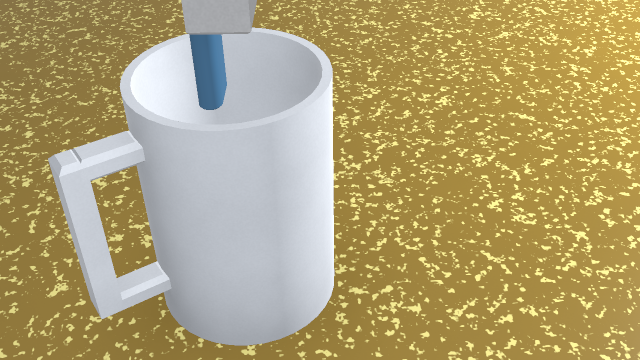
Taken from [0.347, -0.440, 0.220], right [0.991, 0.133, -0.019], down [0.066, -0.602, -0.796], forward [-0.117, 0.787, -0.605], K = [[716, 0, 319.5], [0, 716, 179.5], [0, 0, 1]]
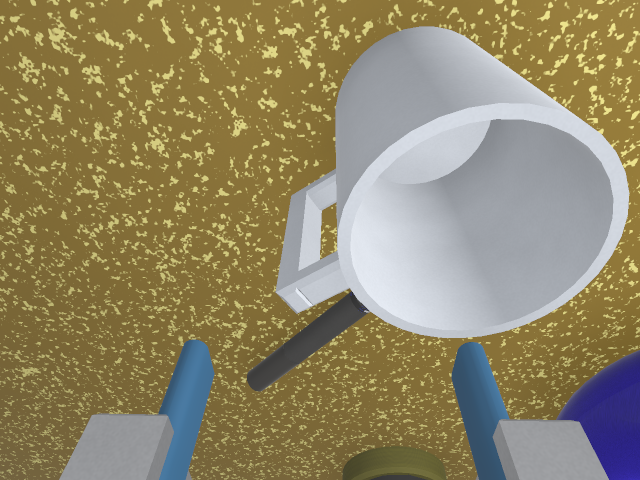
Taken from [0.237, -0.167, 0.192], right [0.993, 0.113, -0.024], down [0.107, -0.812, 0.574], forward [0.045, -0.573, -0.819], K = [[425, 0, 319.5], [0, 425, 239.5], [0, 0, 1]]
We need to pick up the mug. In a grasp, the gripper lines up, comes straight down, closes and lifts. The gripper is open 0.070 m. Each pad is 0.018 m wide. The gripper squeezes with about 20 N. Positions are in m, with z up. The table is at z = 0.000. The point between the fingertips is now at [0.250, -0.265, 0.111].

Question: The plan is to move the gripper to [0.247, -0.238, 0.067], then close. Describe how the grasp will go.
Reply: It's held firmly, and lifts cleanly.
